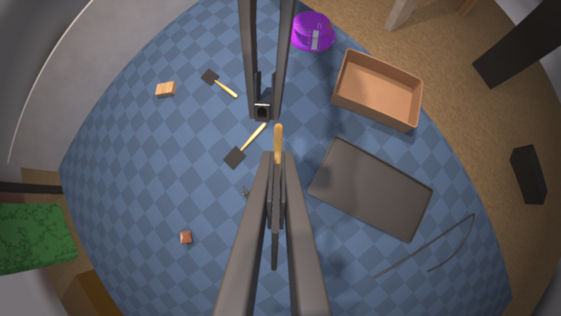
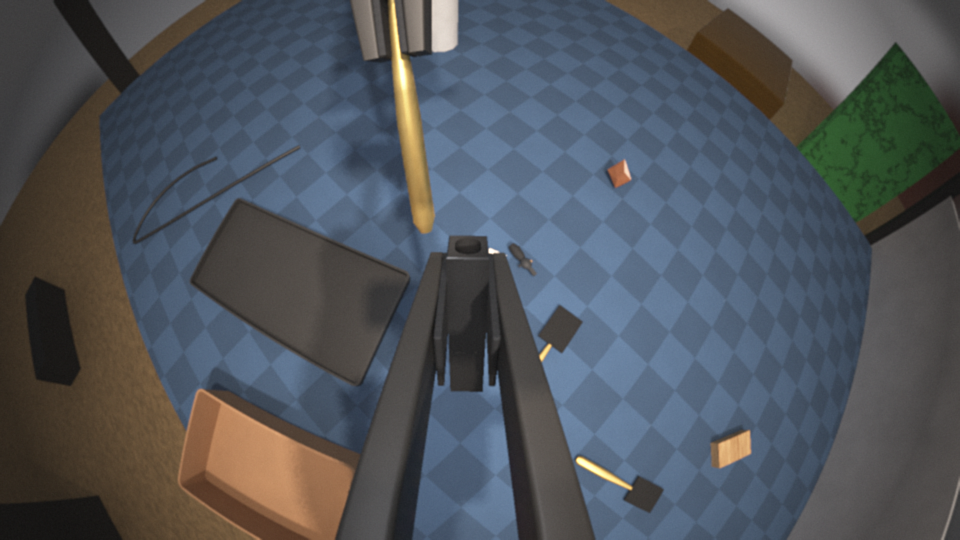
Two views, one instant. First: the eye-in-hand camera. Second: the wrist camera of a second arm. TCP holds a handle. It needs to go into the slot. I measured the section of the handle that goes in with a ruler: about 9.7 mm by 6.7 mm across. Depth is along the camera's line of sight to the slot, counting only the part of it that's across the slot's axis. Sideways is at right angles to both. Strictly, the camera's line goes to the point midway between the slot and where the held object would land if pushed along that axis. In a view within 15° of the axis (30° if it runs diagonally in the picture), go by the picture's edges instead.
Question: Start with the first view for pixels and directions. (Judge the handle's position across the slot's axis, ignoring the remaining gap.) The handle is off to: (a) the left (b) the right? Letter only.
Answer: b

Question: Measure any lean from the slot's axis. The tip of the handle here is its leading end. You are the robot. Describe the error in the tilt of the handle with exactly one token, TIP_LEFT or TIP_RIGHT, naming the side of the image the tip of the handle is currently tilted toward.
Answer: TIP_LEFT

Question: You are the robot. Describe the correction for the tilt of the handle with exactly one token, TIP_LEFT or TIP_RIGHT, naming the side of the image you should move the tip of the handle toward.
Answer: TIP_RIGHT

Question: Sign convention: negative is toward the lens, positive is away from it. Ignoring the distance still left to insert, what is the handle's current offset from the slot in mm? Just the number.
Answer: 6

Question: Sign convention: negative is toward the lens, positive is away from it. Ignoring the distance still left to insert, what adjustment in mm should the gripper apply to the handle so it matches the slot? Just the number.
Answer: -6

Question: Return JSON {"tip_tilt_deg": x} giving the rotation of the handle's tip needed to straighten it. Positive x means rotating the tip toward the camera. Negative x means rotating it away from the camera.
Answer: {"tip_tilt_deg": 3}

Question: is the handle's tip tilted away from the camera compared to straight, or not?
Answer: yes

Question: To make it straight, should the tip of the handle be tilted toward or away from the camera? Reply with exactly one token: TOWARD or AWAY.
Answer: TOWARD
